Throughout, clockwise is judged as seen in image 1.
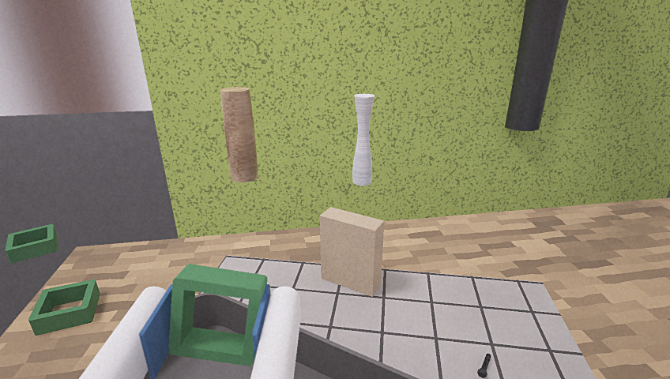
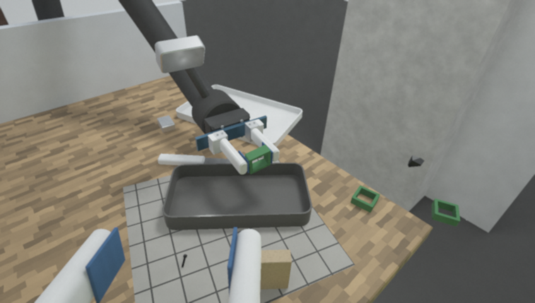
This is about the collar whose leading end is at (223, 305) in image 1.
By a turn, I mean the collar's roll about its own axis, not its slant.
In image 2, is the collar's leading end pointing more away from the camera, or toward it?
Toward

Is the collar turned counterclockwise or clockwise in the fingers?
Clockwise
